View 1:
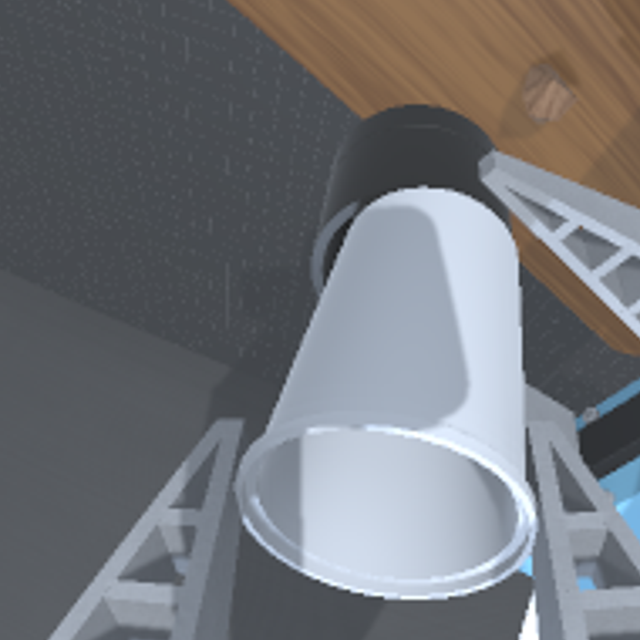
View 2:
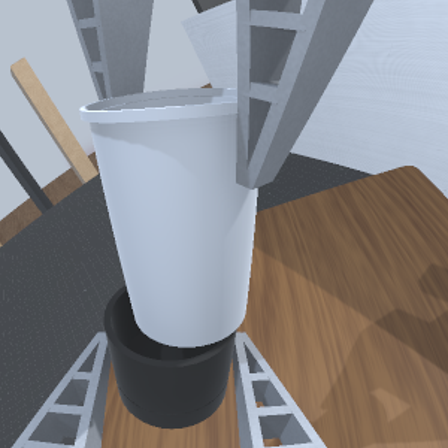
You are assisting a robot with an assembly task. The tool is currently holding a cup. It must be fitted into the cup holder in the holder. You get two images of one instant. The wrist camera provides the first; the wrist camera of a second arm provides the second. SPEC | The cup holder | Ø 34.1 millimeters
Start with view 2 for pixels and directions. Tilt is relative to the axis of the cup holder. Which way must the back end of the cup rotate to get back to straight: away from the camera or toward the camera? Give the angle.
Toward the camera, 4°
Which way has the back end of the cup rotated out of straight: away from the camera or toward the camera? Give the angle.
Away from the camera, 4°
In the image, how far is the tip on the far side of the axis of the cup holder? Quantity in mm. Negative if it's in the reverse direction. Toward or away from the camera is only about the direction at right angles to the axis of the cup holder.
0.9
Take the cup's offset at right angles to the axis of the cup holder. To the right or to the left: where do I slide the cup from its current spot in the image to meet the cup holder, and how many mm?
To the left, 5.4 mm
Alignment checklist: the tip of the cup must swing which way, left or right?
left
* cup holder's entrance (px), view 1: (413, 276)
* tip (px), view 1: (430, 262)
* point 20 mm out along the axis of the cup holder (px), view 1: (410, 350)
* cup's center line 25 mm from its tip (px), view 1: (413, 358)
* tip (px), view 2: (189, 306)
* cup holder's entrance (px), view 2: (170, 313)
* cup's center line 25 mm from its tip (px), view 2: (184, 226)
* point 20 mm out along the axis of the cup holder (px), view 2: (169, 254)
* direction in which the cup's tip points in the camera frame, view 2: [0.07, 0.83, 0.55]
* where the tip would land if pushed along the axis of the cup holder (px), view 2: (189, 311)
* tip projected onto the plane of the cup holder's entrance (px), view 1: (430, 256)
